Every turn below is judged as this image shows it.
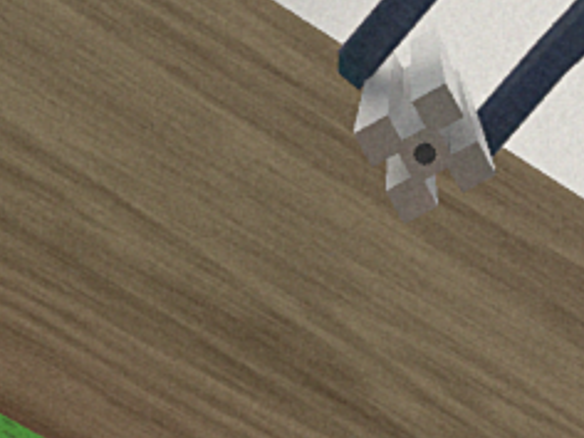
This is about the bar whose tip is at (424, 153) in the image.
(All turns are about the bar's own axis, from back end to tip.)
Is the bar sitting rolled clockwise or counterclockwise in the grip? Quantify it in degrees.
Clockwise, 21 degrees
